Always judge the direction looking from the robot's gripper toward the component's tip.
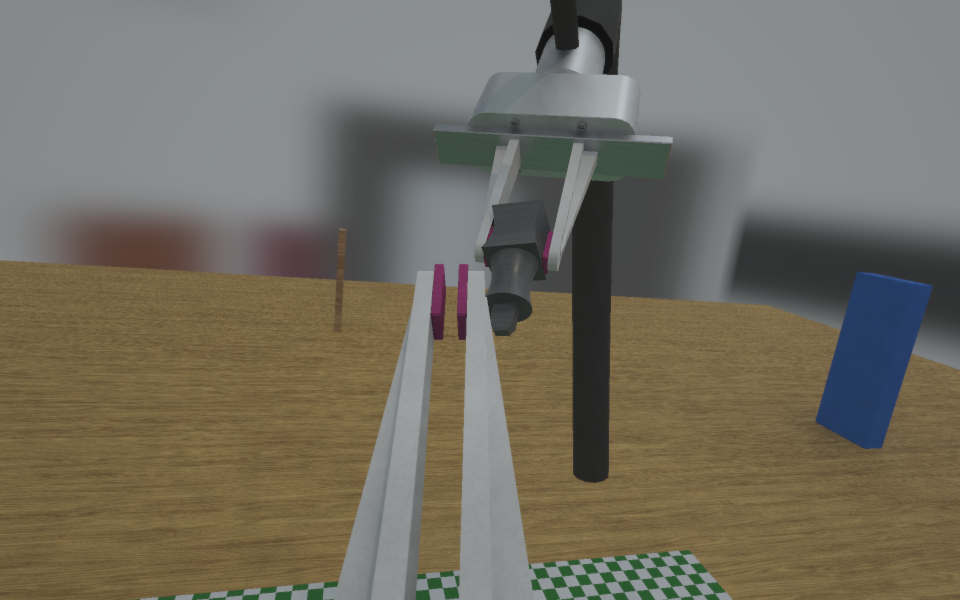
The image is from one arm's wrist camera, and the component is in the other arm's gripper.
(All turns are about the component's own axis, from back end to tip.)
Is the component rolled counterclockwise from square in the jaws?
no
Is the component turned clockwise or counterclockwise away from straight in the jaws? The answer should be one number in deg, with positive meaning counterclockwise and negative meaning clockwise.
-11
